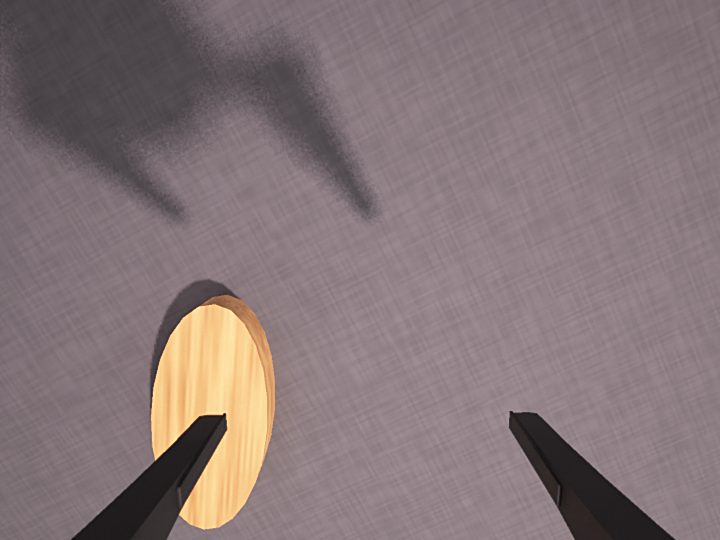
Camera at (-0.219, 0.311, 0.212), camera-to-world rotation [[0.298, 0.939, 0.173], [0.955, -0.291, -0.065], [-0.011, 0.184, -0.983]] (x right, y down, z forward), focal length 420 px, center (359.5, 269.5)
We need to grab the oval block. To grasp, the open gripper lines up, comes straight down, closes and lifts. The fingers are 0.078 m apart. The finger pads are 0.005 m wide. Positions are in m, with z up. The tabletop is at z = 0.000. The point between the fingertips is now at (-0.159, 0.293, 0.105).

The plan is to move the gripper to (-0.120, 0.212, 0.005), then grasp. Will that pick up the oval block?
No
